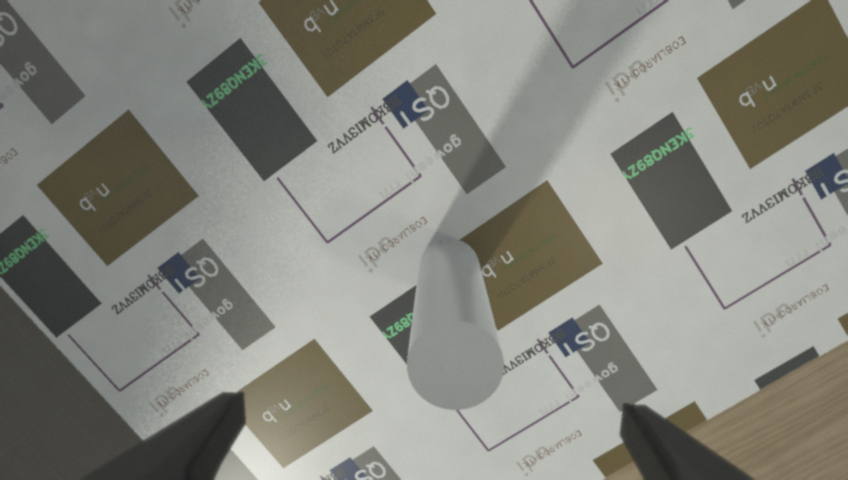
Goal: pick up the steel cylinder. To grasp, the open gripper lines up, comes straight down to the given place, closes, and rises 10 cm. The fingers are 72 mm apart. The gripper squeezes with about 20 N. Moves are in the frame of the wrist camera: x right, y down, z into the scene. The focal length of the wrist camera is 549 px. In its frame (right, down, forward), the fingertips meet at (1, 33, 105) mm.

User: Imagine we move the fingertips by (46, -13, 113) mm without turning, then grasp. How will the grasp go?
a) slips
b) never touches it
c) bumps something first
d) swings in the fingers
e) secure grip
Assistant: c
